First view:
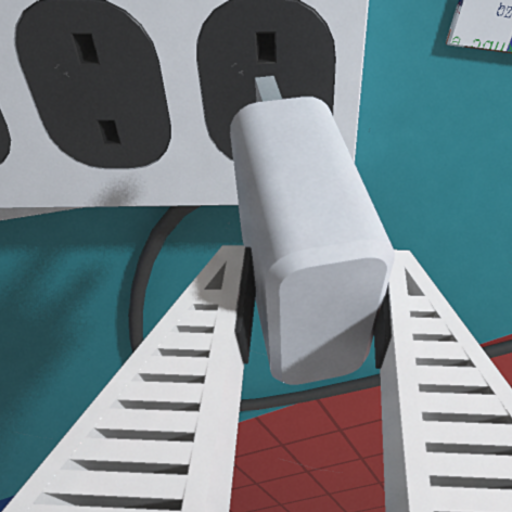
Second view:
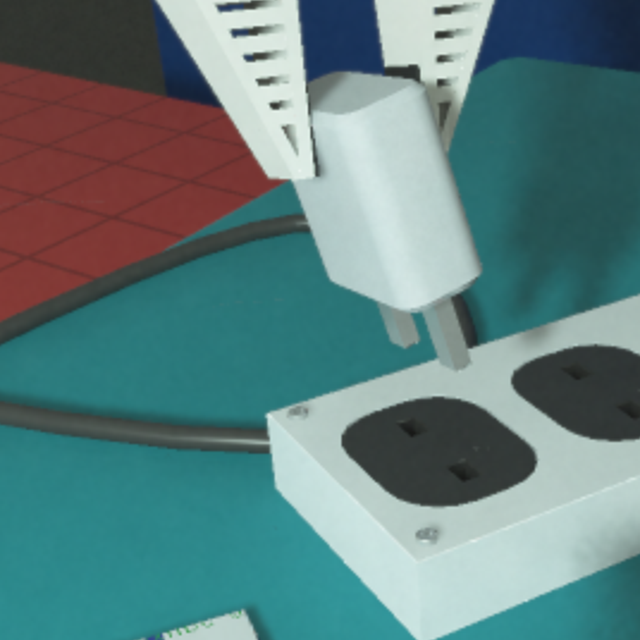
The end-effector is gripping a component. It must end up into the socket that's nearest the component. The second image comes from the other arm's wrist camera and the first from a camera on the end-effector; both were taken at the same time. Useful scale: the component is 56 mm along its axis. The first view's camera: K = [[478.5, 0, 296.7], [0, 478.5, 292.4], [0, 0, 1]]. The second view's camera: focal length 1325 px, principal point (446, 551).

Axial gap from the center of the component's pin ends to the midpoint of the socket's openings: 2.28 cm
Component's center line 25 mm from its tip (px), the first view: (288, 204)
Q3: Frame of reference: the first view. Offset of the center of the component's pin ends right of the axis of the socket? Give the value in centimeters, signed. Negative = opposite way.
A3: 0.03
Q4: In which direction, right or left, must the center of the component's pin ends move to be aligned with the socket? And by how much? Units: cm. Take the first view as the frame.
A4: 0.03 cm left
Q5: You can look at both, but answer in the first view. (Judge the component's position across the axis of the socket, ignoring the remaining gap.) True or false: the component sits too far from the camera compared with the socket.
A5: True
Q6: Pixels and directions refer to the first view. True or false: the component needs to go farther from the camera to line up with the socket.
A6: False
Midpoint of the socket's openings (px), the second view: (437, 447)
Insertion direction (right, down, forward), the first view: [-0.02, -0.68, 0.73]
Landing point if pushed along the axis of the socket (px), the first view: (268, 96)
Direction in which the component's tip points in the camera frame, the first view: [-0.22, -0.79, 0.58]
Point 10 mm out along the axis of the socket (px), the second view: (436, 408)
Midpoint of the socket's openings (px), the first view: (267, 92)
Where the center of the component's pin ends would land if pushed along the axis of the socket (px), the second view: (434, 445)
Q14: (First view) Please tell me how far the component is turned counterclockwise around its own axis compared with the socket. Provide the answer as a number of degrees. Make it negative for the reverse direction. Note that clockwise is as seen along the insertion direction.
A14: 0.5
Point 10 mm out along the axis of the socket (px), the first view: (266, 107)
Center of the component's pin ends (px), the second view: (430, 353)
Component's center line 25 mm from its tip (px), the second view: (393, 245)
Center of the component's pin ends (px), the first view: (266, 132)
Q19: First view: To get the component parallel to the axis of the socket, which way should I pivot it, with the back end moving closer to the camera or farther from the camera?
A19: Closer
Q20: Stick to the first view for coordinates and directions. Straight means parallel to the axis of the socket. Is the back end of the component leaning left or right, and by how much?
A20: Right, 12.4°
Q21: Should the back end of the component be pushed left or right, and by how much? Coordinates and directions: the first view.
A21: Left, 12.4°
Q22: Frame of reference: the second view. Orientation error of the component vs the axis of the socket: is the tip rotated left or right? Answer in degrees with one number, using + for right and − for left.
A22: 15.2
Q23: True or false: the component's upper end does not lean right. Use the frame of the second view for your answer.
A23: true
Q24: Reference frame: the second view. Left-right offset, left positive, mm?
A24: 0.7 mm
